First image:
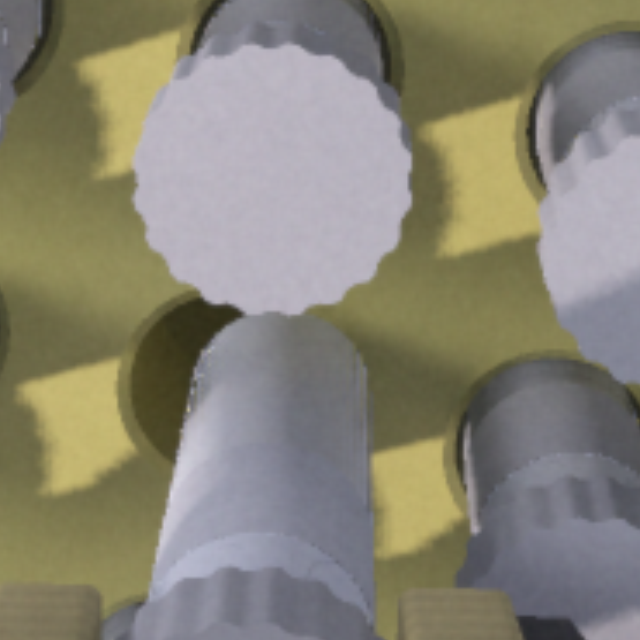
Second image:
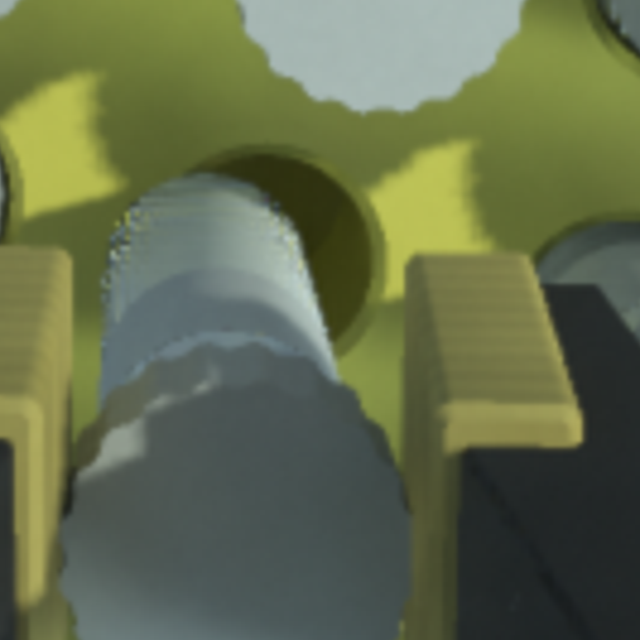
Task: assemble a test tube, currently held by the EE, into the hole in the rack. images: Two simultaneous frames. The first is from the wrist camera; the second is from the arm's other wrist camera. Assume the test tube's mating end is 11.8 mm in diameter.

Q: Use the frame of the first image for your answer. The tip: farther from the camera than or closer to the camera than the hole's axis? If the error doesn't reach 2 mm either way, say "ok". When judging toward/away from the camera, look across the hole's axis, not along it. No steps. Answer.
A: ok
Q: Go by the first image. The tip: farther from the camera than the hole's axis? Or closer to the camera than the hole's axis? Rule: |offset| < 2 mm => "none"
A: none
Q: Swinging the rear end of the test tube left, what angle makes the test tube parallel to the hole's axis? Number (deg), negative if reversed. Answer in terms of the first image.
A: 0
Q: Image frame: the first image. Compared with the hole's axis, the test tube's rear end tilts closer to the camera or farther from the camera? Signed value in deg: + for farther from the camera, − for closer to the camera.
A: 0
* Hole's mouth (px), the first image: (226, 391)
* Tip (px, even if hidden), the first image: (281, 390)
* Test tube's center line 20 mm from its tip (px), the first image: (271, 497)
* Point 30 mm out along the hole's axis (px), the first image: (197, 559)
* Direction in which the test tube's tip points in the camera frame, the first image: [0.09, -0.28, 0.96]
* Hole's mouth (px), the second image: (265, 264)
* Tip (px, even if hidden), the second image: (203, 268)
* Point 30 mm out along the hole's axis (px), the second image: (295, 395)
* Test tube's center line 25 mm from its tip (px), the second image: (216, 372)
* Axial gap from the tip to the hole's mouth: 0 mm
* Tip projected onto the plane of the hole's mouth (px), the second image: (203, 267)
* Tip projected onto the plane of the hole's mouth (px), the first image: (281, 389)
